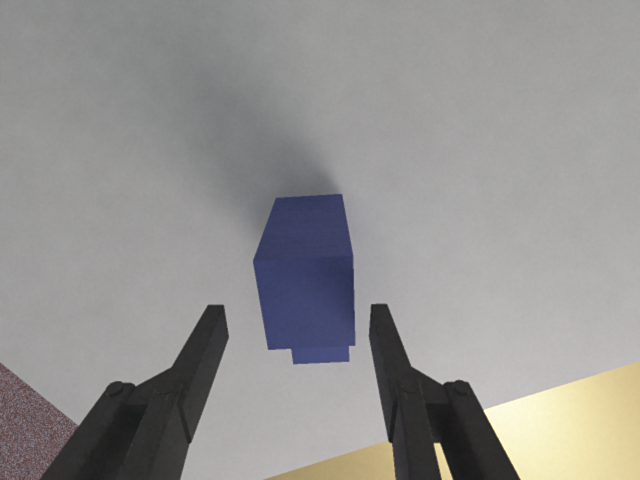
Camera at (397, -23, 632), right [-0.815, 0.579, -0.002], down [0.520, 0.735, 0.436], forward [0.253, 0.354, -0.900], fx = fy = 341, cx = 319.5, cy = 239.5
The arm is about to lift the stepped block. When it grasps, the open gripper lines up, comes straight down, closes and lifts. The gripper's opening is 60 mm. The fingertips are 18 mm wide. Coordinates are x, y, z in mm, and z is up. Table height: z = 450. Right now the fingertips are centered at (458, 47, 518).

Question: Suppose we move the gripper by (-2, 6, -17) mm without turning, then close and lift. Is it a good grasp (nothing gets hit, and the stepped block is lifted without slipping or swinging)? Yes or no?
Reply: Yes

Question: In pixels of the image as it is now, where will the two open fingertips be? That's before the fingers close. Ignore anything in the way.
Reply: (248, 304) and (375, 304)

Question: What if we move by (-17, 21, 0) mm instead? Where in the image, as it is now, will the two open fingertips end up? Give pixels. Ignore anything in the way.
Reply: (288, 335) and (428, 334)

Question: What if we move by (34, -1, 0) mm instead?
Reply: (169, 355) and (304, 355)

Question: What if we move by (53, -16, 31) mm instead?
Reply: (64, 416) and (230, 415)

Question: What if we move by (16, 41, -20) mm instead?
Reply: (266, 361) and (380, 361)

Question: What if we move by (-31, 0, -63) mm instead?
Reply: (295, 223) and (402, 223)

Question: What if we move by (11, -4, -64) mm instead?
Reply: (234, 255) and (335, 254)

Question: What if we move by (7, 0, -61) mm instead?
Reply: (243, 259) and (345, 259)

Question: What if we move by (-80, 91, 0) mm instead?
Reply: (494, 370) and (626, 369)
